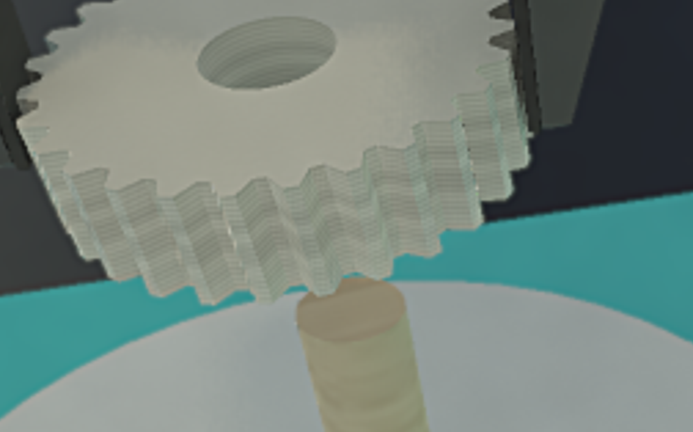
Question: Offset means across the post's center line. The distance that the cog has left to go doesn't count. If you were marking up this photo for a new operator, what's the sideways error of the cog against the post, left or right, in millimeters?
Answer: Left, 2 mm
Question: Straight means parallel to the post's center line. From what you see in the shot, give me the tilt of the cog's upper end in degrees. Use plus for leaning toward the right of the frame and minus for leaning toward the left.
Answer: -4°
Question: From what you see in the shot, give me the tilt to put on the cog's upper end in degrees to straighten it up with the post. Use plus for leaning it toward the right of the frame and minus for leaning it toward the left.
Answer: 4°
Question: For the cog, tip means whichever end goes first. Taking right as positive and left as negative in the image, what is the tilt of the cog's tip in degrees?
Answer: 4°
